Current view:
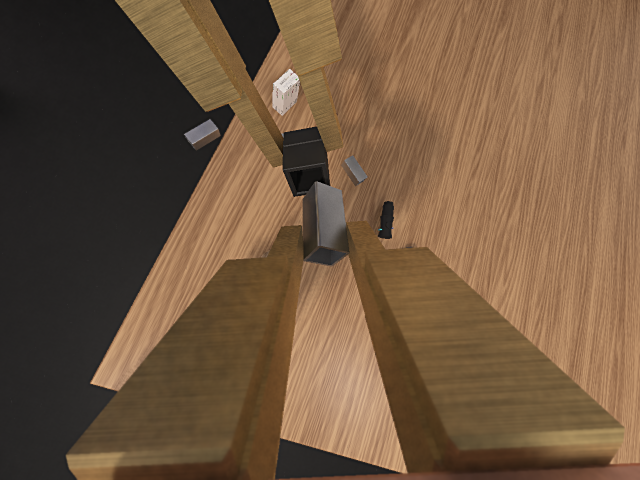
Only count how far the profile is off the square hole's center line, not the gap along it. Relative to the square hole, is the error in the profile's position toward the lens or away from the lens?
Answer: Away from the lens
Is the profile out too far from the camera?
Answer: Yes
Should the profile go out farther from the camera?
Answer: No
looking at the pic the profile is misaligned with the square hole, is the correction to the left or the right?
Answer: to the left
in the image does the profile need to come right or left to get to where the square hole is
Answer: left
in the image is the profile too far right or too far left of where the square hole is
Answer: too far right
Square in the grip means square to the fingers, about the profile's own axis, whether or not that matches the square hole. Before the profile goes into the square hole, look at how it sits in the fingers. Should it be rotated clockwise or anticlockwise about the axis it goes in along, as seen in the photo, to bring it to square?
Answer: It should be rotated anticlockwise.
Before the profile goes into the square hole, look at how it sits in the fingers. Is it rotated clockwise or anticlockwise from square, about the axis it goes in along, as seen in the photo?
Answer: It's rotated clockwise from square.
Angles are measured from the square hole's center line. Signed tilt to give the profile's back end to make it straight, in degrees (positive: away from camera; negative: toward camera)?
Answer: +2°
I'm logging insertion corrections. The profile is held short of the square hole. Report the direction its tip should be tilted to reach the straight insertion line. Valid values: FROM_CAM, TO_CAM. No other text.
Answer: TO_CAM
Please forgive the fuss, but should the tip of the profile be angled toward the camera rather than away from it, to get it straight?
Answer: Yes
